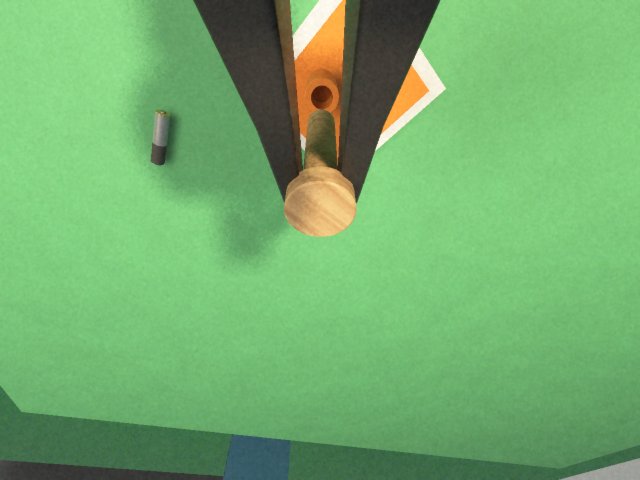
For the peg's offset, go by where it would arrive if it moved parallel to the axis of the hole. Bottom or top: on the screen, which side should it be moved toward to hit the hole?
bottom

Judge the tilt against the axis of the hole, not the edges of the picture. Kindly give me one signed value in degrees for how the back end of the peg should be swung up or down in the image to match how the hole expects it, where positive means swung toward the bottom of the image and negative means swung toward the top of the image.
-7°

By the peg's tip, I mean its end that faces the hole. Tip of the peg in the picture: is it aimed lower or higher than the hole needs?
higher

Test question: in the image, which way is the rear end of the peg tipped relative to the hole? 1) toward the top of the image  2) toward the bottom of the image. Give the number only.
2

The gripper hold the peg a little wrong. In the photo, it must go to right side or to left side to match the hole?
Right side

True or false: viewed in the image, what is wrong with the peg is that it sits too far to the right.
False
